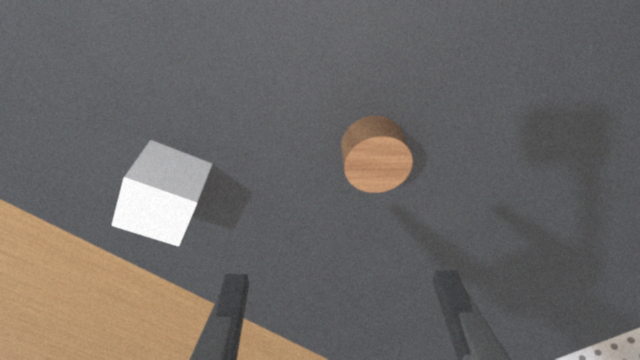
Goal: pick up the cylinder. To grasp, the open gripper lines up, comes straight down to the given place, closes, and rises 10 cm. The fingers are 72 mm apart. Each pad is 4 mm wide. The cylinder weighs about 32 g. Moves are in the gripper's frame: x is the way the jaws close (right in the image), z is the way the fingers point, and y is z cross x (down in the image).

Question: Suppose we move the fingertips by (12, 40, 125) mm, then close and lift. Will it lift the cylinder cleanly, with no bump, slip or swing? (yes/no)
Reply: no

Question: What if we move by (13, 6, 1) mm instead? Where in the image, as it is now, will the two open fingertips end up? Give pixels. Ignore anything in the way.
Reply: (283, 285) and (461, 282)

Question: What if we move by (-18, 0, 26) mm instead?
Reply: (216, 231) and (377, 228)
